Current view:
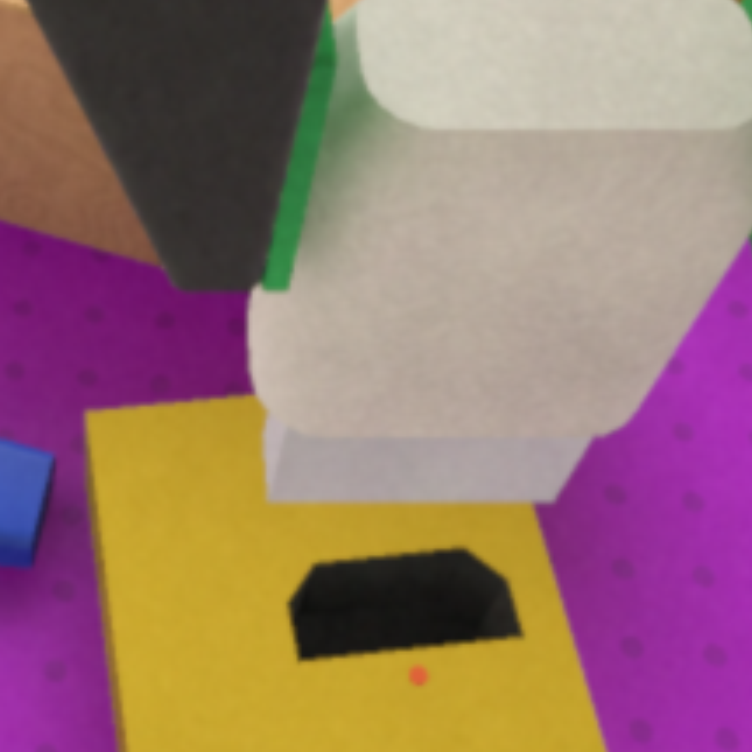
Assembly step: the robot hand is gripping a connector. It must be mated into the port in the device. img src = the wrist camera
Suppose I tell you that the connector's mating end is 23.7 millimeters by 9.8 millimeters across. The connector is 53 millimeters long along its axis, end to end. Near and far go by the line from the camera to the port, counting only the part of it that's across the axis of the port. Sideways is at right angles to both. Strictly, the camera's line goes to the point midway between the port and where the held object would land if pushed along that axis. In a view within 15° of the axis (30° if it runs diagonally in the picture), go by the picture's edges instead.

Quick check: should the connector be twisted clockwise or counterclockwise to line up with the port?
counterclockwise
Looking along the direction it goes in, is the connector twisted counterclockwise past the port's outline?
No.
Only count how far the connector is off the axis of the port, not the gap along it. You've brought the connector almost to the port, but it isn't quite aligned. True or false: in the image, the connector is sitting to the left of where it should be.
True
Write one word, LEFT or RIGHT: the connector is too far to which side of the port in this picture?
LEFT
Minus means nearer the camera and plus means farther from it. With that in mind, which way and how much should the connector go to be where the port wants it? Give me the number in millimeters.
+5 mm
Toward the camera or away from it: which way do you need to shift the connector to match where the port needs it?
Away
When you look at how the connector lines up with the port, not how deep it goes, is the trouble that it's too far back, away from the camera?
No
